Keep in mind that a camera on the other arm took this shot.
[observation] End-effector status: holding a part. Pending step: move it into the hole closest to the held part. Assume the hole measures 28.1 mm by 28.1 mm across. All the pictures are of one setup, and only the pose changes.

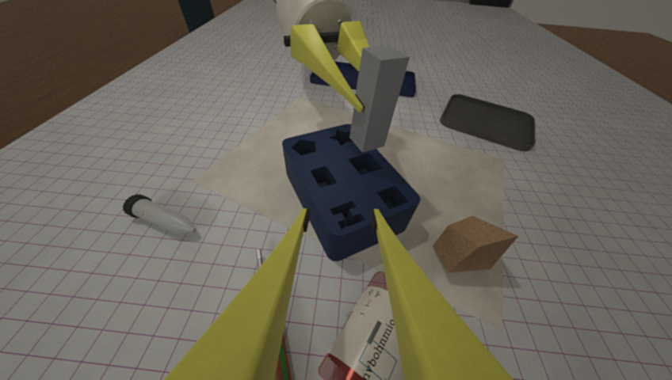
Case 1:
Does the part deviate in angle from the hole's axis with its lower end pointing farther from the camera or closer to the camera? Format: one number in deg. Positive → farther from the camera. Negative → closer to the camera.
-1
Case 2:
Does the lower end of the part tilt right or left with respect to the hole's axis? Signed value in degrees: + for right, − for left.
-1
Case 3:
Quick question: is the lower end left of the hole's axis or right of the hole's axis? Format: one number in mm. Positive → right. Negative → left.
-2.5
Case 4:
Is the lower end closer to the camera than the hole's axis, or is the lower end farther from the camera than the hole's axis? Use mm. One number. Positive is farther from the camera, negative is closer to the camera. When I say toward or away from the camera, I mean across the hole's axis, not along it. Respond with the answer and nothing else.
+4.2
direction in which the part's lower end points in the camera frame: [-0.08, 0.67, 0.74]

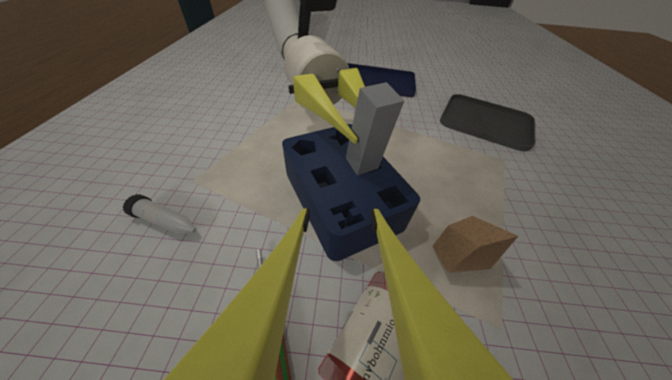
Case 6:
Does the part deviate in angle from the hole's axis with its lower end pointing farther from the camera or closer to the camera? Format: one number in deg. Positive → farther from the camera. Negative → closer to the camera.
+6
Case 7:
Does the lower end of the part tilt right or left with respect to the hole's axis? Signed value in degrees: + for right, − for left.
-4
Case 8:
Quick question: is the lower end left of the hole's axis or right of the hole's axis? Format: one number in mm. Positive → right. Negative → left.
-3.5
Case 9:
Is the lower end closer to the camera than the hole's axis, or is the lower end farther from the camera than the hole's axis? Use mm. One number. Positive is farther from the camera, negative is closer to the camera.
-2.6
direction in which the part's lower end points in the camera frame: [-0.10, 0.56, 0.83]

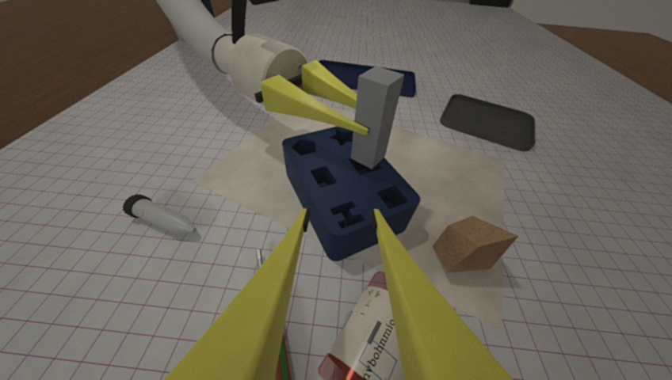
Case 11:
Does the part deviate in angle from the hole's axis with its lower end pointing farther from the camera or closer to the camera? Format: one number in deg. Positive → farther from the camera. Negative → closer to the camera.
0
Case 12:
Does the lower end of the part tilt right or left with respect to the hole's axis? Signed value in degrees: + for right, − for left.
+2
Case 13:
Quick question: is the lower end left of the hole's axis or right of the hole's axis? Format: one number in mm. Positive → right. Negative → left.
+2.0
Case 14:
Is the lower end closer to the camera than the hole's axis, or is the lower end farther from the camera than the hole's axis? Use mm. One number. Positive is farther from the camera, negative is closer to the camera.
-2.5
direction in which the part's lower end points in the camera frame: [-0.03, 0.67, 0.75]

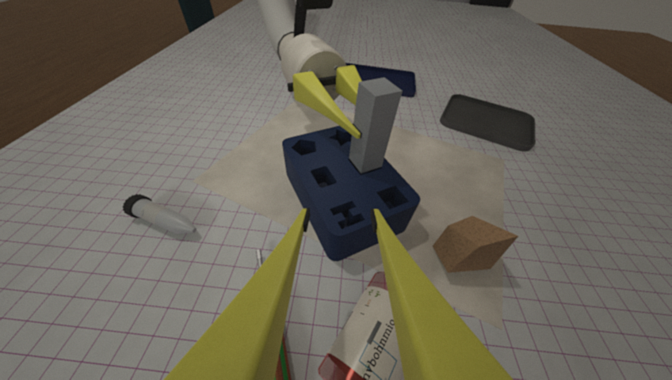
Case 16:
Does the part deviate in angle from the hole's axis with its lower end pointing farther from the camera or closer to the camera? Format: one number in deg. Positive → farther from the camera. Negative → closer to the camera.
0
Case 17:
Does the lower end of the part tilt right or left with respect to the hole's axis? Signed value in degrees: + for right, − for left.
0
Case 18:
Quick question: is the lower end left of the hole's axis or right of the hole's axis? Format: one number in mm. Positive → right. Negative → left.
0.0
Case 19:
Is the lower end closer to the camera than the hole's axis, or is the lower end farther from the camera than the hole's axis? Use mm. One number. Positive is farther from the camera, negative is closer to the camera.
0.0
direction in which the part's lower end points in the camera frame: [-0.05, 0.66, 0.75]
